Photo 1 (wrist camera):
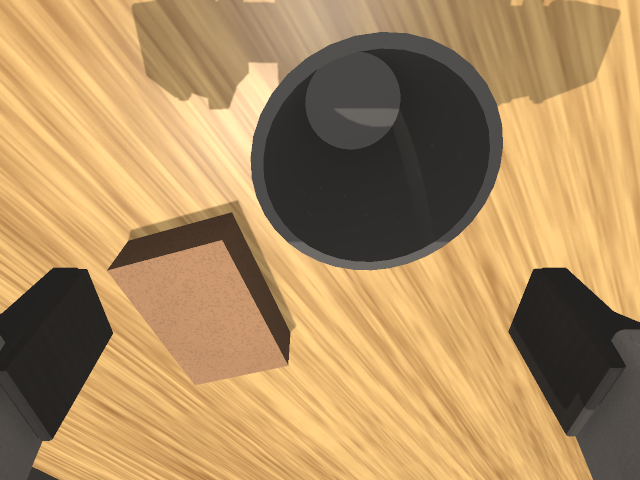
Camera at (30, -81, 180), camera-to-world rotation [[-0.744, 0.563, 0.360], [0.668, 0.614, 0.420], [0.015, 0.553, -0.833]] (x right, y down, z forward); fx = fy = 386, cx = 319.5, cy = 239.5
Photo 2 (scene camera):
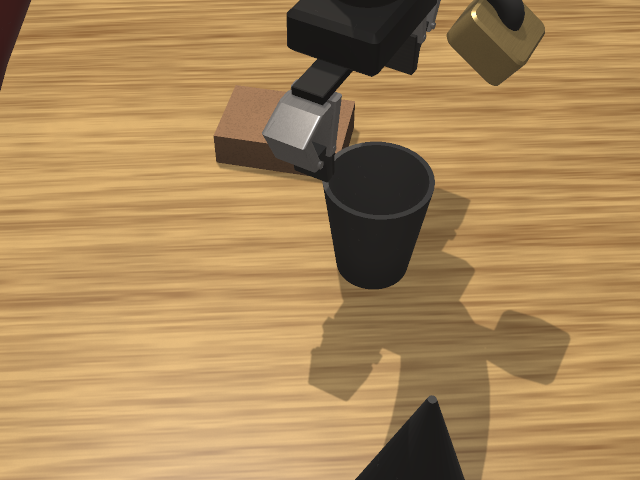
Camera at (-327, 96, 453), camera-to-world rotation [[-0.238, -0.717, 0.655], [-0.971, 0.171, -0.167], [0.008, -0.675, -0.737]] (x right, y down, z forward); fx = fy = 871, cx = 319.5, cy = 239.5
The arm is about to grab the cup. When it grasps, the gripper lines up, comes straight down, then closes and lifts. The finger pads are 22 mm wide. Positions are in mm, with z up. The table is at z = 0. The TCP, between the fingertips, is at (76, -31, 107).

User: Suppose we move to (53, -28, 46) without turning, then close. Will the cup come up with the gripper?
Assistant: Yes.

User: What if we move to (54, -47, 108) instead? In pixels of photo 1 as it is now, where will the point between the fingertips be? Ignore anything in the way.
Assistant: (338, 212)

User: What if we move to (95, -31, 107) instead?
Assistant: (262, 336)

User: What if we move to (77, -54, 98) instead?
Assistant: (247, 228)

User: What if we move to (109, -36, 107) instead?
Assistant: (214, 350)

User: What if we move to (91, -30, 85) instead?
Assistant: (281, 279)

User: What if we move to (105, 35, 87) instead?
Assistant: (372, 395)

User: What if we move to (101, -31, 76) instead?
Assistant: (259, 276)

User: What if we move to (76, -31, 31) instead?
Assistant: (312, 178)
